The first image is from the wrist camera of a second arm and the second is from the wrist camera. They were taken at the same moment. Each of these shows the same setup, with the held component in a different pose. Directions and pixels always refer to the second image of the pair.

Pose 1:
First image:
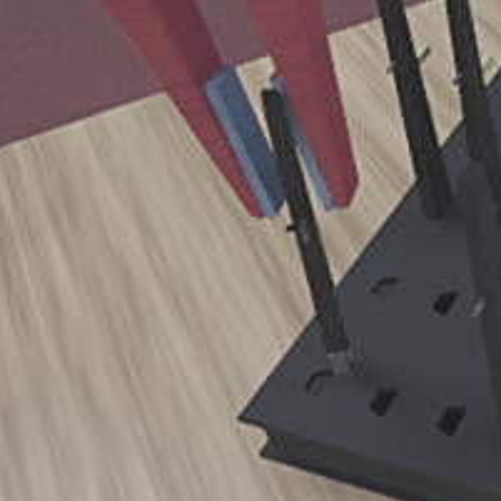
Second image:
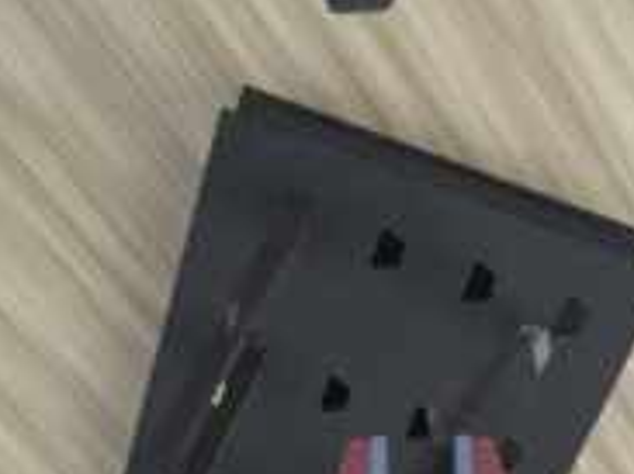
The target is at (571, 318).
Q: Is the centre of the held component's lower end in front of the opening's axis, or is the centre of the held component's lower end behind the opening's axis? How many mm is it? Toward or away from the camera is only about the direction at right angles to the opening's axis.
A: 3.3 mm behind
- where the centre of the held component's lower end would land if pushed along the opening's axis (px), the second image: (537, 335)

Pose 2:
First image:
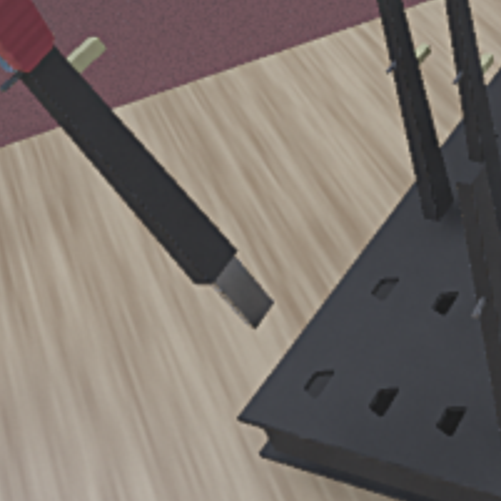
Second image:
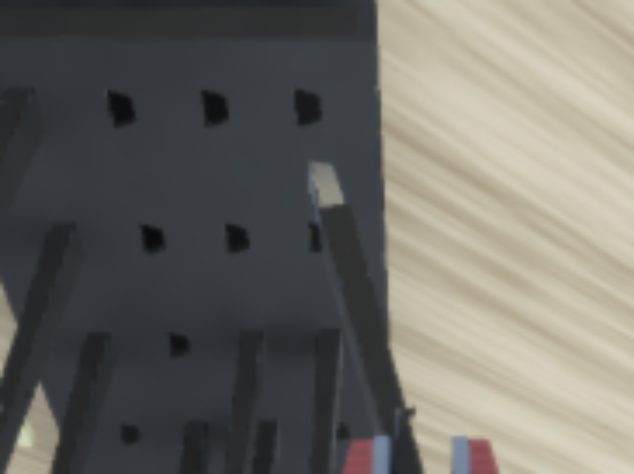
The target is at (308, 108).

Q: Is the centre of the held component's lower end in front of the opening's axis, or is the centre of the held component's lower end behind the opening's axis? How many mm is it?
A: 3.7 mm in front
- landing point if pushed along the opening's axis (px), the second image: (329, 94)
